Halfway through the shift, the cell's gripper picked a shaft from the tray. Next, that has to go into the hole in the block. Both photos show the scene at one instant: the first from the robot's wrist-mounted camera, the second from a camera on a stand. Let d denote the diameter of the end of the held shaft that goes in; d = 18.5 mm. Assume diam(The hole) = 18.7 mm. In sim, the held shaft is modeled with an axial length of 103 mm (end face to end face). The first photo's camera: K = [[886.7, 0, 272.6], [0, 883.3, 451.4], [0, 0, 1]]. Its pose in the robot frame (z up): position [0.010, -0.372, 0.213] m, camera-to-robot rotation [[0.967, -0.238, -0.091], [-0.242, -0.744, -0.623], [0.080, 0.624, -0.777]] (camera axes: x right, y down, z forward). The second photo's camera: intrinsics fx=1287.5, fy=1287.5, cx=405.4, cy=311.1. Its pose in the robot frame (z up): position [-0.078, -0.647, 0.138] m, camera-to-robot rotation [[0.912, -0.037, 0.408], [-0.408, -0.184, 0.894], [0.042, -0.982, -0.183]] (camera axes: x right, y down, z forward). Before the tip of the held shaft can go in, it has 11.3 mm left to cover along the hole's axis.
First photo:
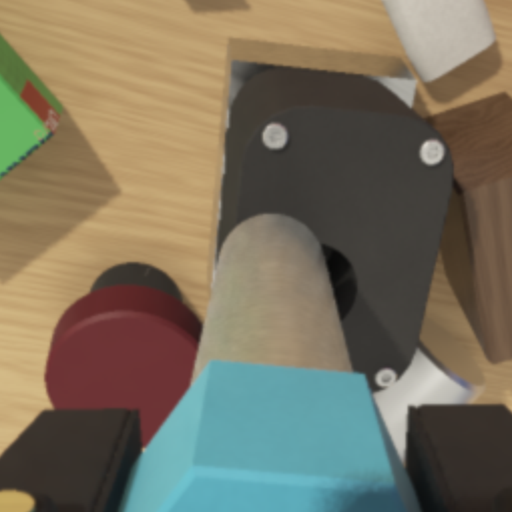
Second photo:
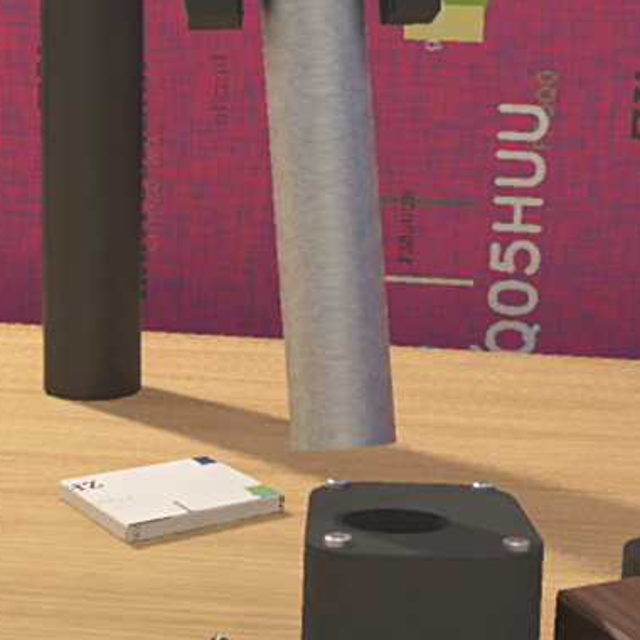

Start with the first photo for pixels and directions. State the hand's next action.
Tilt the shaft's tail end 3° to the right and 8° further from the camera, pivoting on its tip. Shift the shaft 5.3 mm to the right and 11.0 mm further from the camera. Then guide it straight in.

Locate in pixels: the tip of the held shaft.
[271, 267]

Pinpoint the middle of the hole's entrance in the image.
[309, 290]

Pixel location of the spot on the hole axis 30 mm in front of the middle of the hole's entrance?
[332, 359]

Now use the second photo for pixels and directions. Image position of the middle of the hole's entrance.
[396, 520]

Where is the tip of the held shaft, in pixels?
[344, 445]

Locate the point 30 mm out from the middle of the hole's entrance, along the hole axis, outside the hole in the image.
[402, 345]

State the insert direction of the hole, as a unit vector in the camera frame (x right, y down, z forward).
[-0.04, 1.00, 0.07]

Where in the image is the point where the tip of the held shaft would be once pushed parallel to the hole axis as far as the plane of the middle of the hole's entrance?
[341, 509]

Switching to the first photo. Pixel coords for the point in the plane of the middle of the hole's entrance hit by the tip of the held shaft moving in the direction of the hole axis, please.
[265, 246]

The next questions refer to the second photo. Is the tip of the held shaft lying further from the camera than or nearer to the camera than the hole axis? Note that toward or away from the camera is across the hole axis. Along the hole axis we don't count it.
Further

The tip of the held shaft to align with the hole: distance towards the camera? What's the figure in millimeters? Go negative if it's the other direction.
7.6
